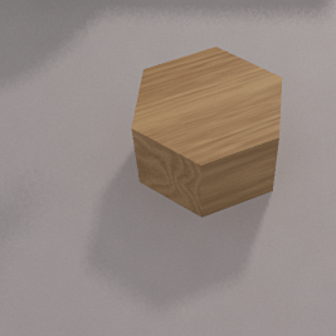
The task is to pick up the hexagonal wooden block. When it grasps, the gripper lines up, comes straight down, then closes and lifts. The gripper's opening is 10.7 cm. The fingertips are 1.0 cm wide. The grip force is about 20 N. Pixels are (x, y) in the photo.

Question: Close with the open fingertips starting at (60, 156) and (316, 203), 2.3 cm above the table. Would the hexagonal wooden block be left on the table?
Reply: Yes
